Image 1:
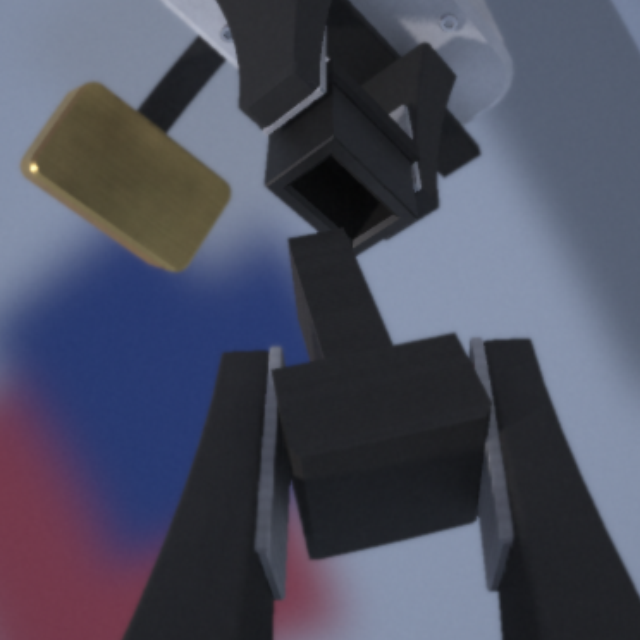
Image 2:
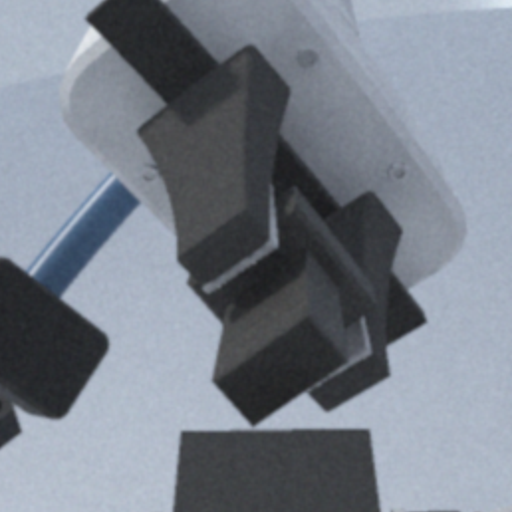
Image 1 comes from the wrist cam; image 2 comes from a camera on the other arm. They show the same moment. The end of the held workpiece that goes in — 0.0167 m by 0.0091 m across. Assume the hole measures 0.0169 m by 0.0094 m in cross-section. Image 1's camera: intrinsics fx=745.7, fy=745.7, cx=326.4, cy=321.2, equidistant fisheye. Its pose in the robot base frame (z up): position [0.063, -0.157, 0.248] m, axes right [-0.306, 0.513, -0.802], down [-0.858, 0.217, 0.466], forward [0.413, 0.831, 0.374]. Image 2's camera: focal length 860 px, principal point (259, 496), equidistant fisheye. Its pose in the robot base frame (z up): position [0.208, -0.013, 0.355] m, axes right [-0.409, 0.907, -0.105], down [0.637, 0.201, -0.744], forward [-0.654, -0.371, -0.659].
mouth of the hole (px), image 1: (342, 203)
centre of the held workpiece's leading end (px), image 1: (319, 273)
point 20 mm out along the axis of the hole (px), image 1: (345, 283)
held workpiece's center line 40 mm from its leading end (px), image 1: (382, 454)
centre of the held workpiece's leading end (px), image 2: (279, 372)
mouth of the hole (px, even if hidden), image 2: (275, 472)
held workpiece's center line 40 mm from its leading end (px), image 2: (282, 281)
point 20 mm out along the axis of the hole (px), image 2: (274, 376)
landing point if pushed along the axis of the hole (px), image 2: (281, 438)
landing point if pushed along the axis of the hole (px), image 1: (319, 222)
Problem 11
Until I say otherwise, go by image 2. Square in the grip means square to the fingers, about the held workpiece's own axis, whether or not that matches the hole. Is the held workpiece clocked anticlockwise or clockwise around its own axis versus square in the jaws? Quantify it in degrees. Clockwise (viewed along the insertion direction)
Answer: 0°
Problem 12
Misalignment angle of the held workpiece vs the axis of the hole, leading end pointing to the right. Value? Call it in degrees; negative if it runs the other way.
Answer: -1
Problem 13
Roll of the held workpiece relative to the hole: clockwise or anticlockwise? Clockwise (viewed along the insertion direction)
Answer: clockwise
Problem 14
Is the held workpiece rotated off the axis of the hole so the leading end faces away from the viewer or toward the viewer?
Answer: toward
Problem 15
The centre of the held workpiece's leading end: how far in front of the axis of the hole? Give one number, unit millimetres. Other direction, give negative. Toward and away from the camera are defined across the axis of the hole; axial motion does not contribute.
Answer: 6.0
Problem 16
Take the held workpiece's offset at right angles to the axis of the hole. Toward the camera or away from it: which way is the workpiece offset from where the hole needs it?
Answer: Toward
